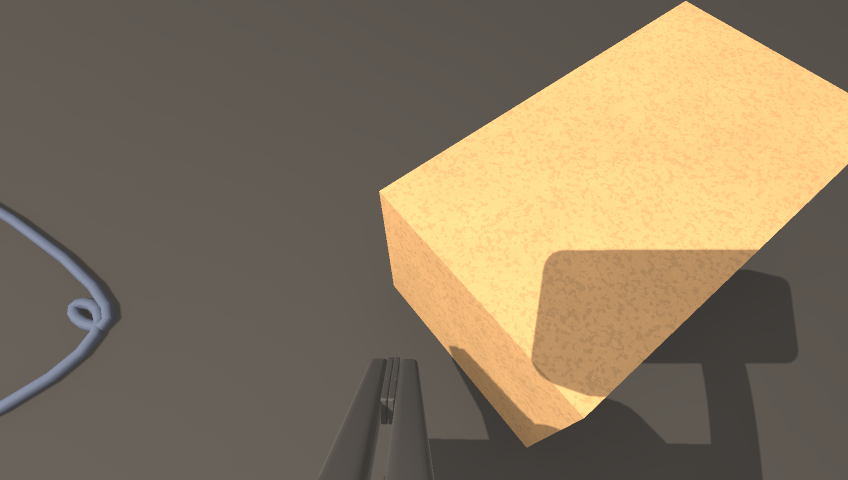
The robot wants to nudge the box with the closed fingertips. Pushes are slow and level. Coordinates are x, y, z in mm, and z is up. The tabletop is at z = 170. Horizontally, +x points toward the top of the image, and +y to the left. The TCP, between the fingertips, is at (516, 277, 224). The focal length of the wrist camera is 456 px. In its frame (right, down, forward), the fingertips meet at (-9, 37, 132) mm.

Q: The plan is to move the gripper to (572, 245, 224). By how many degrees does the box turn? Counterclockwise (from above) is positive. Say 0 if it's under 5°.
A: -12

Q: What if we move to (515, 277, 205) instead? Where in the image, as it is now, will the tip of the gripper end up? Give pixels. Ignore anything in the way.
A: (397, 386)

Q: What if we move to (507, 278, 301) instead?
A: (347, 291)

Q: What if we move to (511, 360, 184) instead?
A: (169, 409)

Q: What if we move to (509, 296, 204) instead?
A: (338, 405)

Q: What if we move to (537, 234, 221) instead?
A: (529, 302)

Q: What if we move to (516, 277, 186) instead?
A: (400, 394)
